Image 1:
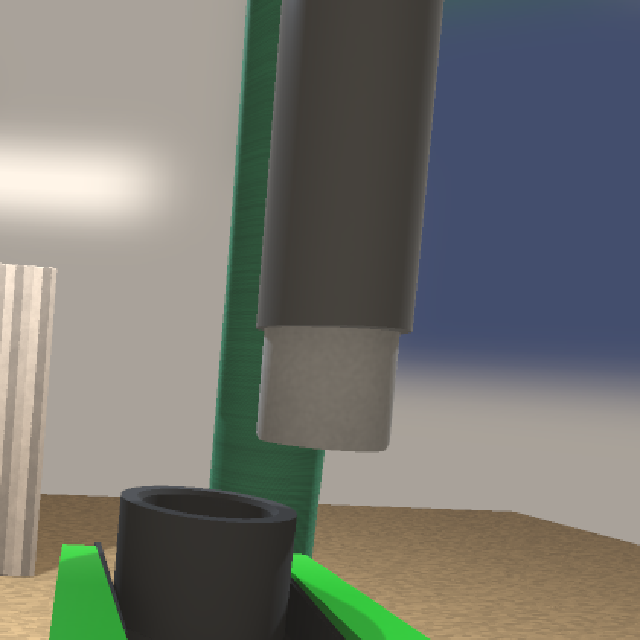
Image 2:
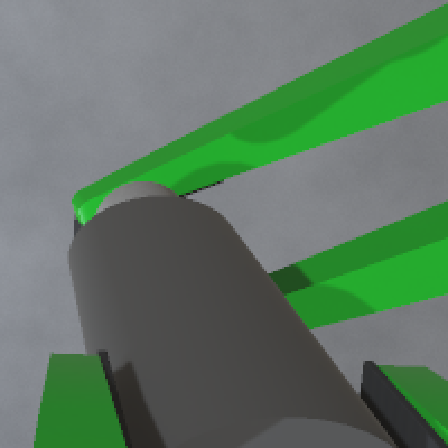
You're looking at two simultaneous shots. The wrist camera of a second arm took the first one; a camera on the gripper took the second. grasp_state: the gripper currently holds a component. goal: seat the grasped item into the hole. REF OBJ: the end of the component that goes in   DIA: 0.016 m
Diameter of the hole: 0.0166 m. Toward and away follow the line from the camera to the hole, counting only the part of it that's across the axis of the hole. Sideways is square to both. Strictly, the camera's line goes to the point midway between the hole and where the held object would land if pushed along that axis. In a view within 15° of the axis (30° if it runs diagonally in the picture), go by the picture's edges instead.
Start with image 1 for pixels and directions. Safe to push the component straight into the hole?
Not yet. Move the component 0.0132 m left and 0.0050 m towards the camera. Then slide it straight in.

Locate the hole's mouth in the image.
[206, 502]

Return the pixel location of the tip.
[320, 443]

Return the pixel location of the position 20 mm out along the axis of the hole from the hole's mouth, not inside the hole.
[220, 349]

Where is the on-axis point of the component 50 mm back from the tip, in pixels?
[354, 47]

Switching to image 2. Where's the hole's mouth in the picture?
[160, 287]

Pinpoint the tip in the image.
[141, 226]

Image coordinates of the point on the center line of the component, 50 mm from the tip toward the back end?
[193, 342]

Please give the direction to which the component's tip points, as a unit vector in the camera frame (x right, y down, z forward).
[0.00, -0.23, 0.97]

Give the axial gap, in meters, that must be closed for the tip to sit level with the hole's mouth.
0.0087 m

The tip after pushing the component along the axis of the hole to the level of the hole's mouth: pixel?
[134, 213]

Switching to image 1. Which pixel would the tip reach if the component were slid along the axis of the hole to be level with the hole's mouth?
[313, 509]
